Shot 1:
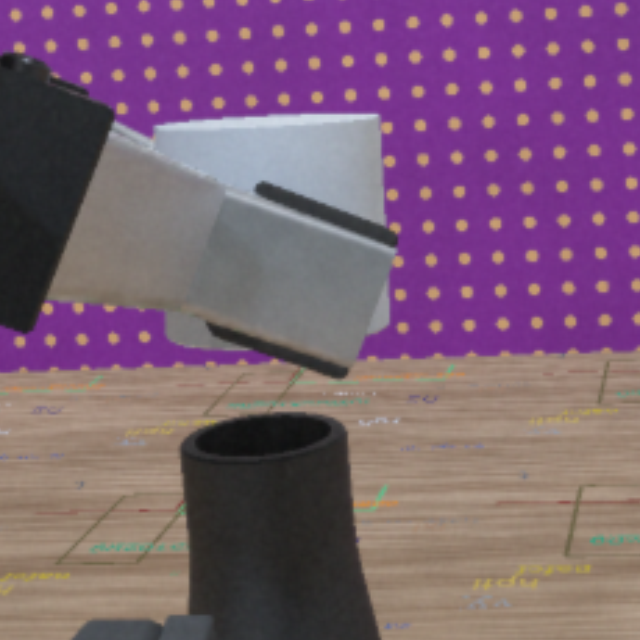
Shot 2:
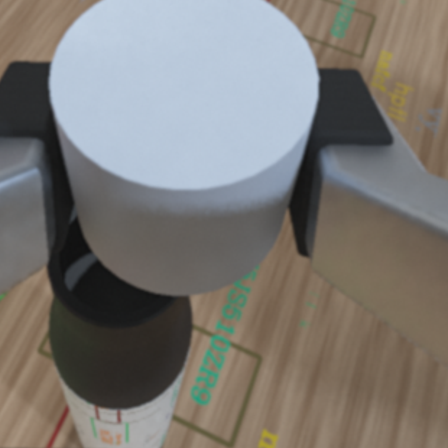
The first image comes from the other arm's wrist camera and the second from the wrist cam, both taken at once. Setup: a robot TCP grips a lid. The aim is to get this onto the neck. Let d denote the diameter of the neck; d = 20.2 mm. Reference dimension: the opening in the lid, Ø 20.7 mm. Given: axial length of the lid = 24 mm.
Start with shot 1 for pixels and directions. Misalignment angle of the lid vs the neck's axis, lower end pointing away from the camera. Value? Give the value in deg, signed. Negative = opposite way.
-3
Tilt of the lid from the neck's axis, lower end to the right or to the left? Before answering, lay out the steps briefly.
Lower end at (278, 329)
20 mm back along its center line: (269, 156)
If it were straight, that would be at (263, 157)
The difference has a component of 5.9 px to the right
At about 8.82 px/mm, that's 5.9 / 8.82 = 0.7 mm
Its top leans asin(0.7 / 20) = 2° that way, so its lower end points to the left
Final answer: Left
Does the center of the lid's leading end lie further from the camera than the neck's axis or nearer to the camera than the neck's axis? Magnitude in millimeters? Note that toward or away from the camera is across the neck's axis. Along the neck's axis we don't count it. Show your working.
Shot 1: lower end at (278, 329), neck at (263, 435)
Shot 2: lower end at (181, 193), neck at (119, 252)
Let g be the gap along the axis, d the offset away from shot 1's camera, and s the offset to the right in shot 1
s ≈ 2.9 mm
In shot 1 it looks 11.8 mm out along the axis: 0.96 g + 0.28 d = 11.8
In shot 2 it looks 7.8 mm across the axis (right is positive): -0.98 d + 0.22 s = 7.8
Solving: g = 14.4 mm, d = -7.3 mm
Final answer: Nearer, 7.3 mm
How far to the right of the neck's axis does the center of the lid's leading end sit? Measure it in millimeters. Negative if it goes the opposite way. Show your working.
Lower end at (278, 329), neck at (263, 435)
Gap along the axis ≈ 14.5 mm
Pushed straight on, it lands at (289, 450)
Its miss has a component of 25.0 px to the right
Scale that way ≈ 8.5 px/mm
Offset = 25.0 / 8.5 = 2.9 mm
Final answer: 2.9
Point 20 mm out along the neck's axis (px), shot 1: (248, 272)
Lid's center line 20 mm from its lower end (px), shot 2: (184, 96)
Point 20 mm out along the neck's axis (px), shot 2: (118, 185)
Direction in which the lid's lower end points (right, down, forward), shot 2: [-0.02, 0.65, 0.76]
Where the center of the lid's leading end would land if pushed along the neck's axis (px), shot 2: (175, 239)
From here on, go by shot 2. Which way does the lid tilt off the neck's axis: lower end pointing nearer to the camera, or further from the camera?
Nearer
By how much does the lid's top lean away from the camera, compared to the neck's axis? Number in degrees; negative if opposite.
2
